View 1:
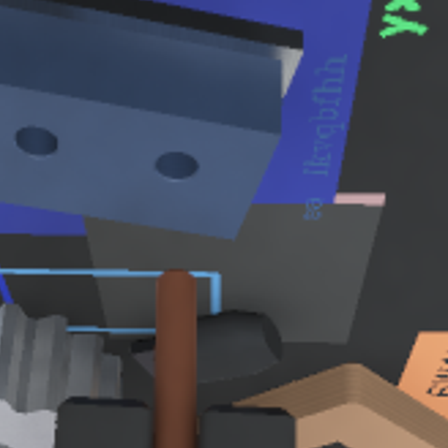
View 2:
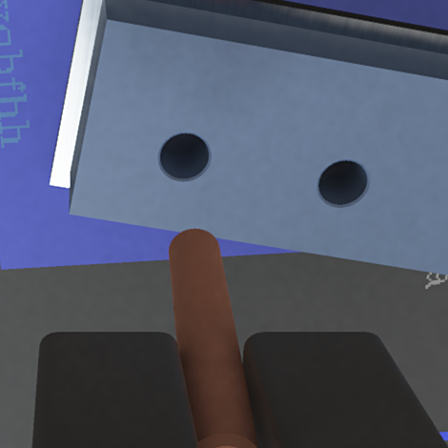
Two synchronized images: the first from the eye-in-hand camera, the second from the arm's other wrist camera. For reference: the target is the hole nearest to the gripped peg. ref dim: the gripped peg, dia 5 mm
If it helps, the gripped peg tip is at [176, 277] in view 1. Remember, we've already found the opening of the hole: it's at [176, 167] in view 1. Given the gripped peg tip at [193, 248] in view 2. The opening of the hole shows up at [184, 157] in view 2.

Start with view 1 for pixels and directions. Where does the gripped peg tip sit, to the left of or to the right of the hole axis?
Right
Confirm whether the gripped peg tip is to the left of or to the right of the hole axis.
Right
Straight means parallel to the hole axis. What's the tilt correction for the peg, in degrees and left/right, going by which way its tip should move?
2° right
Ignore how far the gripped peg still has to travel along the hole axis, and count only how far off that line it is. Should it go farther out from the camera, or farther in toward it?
Farther out from the camera, 1.9 mm.
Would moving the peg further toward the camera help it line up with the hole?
No
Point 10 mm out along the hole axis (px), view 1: [172, 229]
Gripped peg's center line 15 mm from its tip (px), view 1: [175, 384]
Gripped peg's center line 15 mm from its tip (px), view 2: [205, 333]
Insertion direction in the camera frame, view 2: [0.00, -0.46, 0.89]
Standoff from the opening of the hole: 18.5 mm
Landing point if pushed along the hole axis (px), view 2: [175, 172]
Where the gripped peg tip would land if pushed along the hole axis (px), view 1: [183, 158]
